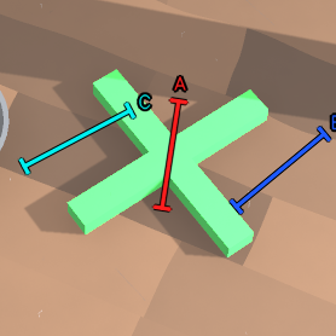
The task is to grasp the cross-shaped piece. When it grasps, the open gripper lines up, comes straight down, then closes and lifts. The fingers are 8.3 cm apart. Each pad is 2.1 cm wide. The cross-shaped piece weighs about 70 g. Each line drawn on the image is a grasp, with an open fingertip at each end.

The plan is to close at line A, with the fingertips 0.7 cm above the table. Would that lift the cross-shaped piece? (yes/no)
yes
